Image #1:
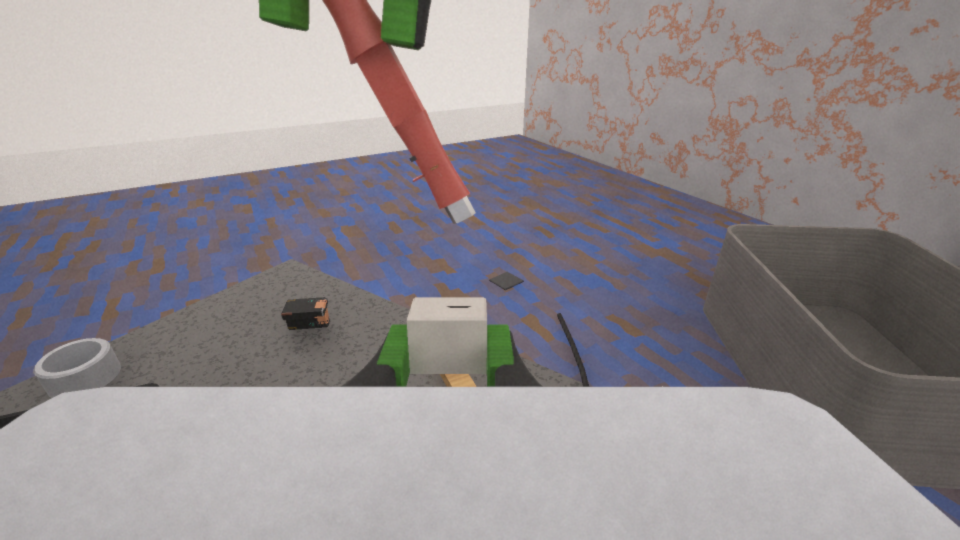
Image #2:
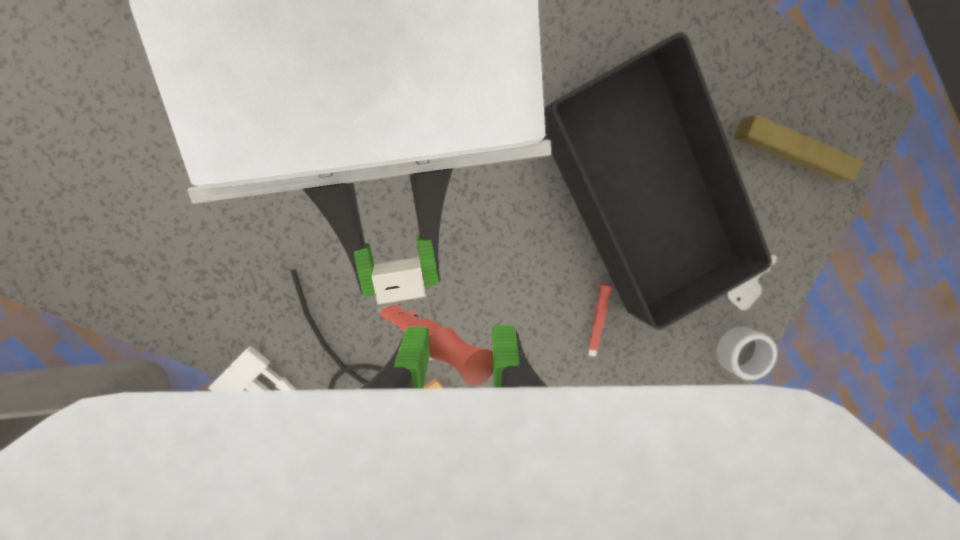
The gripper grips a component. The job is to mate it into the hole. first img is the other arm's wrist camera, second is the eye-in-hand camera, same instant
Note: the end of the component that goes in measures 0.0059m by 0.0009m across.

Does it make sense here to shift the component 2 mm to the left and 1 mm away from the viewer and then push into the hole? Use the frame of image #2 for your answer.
No. That move goes the wrong way. Tilt the component's back end 26° to the left and 9° away from the viewer, pivoting on its tip. Shift the component 2 mm to the right and 1 mm away from the viewer. Then slide it straight in.
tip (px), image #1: (464, 219)
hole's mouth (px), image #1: (458, 307)
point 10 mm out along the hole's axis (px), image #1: (458, 270)
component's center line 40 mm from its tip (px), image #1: (370, 47)
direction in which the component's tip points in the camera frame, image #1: [0.46, 0.82, 0.35]
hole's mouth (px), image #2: (392, 287)
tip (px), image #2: (384, 307)
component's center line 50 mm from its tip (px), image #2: (463, 356)
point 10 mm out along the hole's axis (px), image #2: (391, 297)
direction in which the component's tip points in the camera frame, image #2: [-0.58, -0.20, 0.79]
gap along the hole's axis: 24 mm
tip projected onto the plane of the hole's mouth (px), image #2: (387, 283)
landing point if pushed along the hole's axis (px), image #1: (465, 310)
